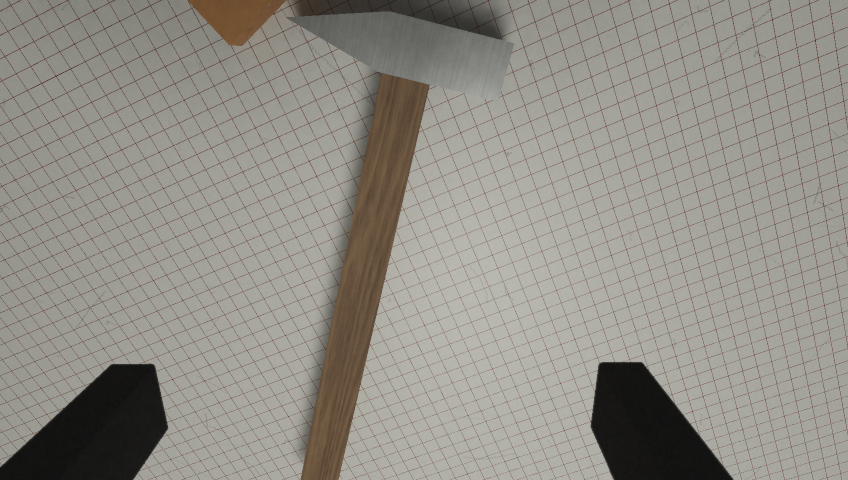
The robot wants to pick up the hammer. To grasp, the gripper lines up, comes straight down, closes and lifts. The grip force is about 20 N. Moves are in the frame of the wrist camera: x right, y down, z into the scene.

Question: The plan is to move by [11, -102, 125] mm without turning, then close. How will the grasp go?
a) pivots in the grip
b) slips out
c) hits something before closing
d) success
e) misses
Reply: d

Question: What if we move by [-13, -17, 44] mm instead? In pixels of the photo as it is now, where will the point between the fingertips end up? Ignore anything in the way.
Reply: [346, 294]

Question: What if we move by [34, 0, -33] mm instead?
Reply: [596, 467]

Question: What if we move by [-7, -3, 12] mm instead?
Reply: [351, 368]
